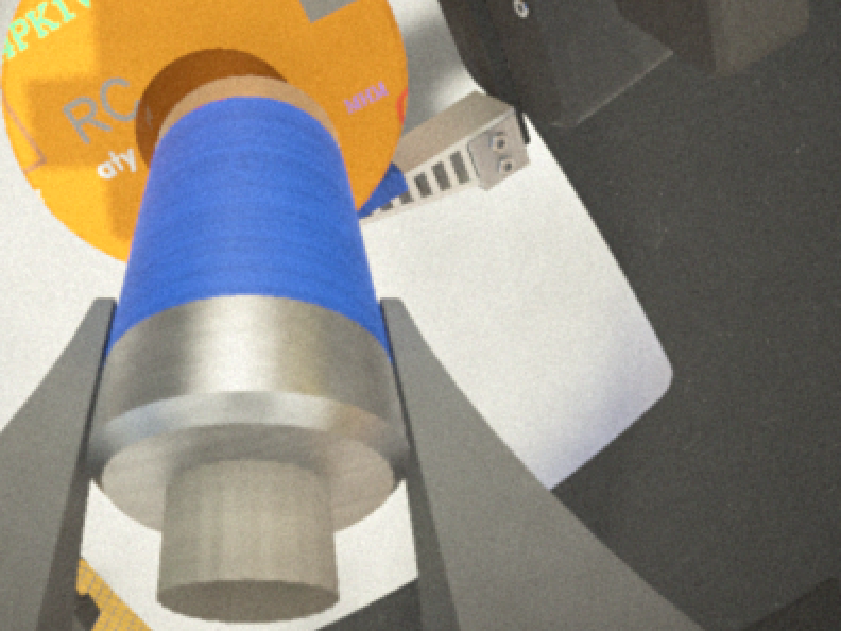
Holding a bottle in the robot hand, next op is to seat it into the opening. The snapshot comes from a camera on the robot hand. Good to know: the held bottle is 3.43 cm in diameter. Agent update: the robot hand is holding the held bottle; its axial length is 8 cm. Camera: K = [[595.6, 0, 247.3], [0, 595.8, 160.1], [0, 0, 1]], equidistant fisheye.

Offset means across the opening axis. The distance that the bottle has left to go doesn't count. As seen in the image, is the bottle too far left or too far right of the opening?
Too far right

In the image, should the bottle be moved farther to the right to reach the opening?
No

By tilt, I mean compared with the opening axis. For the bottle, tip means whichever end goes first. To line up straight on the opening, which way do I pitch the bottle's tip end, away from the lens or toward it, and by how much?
Away from the lens, 7°

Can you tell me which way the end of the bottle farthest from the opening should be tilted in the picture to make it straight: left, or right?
Right
